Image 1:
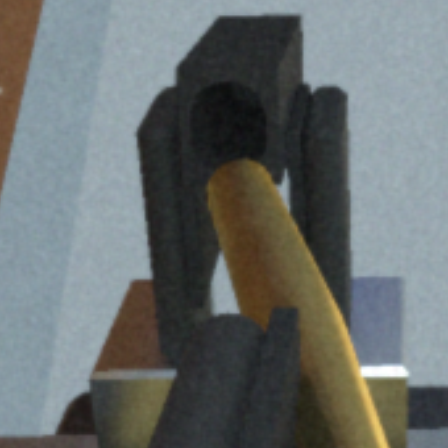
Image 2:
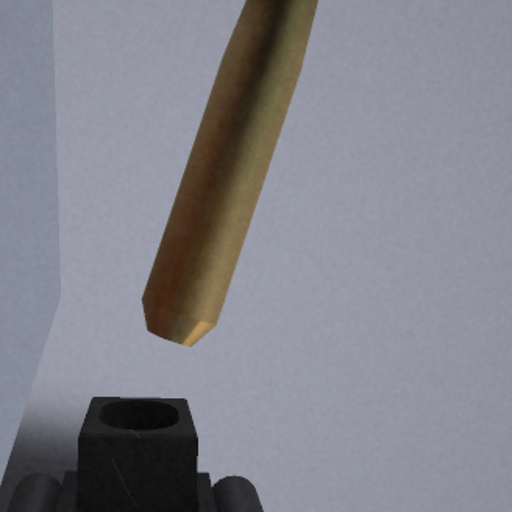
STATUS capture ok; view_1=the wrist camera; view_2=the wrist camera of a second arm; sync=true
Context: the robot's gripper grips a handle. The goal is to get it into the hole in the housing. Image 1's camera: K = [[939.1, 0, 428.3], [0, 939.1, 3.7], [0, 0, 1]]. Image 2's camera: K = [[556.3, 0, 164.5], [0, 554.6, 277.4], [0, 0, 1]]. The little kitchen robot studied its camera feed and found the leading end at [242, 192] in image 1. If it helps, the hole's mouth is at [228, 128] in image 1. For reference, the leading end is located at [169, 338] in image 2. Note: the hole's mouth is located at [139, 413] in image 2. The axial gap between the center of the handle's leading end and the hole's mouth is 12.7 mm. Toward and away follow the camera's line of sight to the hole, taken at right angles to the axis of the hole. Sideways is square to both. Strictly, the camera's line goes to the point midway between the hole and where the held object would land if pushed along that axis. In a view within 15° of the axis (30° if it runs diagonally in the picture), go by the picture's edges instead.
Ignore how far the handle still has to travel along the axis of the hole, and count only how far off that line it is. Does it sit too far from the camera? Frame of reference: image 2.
No.
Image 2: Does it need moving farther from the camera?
Yes.
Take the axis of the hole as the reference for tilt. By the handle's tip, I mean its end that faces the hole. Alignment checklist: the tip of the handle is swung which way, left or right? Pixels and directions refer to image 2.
left
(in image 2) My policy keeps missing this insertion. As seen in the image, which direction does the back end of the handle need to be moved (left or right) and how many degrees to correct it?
Left, 17 degrees
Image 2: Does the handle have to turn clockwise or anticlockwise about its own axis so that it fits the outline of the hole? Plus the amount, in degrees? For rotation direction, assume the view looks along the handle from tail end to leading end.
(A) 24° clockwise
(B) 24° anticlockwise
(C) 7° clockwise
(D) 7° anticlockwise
A
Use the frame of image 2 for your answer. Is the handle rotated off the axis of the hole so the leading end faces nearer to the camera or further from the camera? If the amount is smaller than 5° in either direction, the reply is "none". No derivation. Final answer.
none
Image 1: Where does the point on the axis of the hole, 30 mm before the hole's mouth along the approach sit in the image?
[187, 207]
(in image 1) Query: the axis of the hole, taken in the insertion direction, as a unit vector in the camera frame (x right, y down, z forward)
[-0.03, -0.21, 0.98]
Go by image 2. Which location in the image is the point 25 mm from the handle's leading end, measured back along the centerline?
[224, 173]
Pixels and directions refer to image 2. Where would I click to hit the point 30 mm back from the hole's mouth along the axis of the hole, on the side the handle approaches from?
[144, 218]
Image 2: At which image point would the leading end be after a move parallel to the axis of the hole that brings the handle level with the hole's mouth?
[166, 425]
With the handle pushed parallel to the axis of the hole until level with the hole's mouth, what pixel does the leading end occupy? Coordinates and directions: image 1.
[254, 160]
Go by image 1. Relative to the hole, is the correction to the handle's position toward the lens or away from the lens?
Toward the lens
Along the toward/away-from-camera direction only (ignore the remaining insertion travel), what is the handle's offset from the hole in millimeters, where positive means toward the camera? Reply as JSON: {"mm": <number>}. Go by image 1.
{"mm": -3}
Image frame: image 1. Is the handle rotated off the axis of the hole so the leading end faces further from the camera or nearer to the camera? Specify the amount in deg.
10° further
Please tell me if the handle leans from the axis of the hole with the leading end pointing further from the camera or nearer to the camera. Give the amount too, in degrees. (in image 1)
10° further
